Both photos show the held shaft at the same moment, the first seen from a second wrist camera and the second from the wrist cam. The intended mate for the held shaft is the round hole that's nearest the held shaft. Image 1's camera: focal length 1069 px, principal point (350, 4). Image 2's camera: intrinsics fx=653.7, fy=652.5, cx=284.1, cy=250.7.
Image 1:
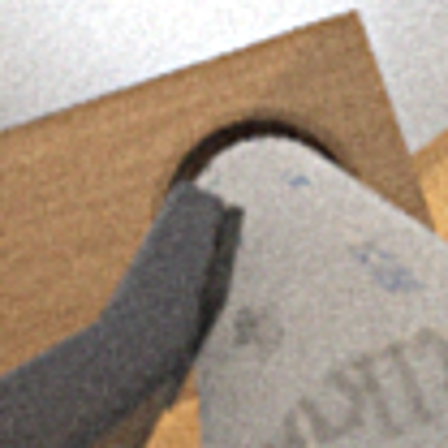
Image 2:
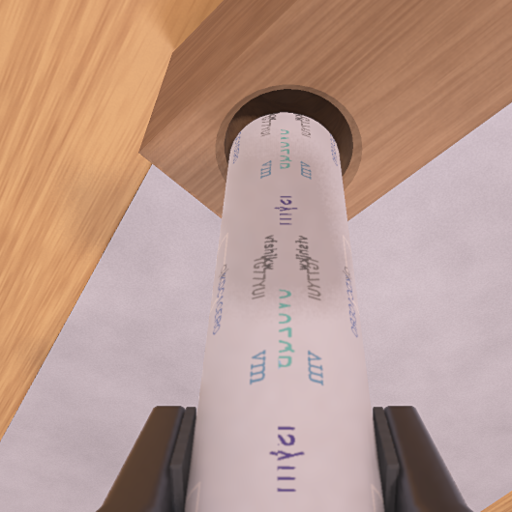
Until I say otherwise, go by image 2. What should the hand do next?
It's lined up and straight, so guide it straight in.
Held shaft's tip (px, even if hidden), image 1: (266, 218)
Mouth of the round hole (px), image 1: (259, 214)
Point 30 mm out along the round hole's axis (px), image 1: (277, 245)
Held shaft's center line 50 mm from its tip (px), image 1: (303, 281)
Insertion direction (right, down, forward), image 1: [-0.16, 0.05, 0.99]
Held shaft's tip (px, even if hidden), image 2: (284, 158)
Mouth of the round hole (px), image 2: (288, 153)
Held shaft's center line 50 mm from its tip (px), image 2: (284, 302)
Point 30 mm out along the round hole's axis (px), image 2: (289, 227)
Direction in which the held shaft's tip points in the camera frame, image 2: [0.00, -0.63, 0.78]
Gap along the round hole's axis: 2 mm
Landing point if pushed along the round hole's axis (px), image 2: (284, 153)
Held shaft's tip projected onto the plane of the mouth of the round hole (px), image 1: (265, 216)
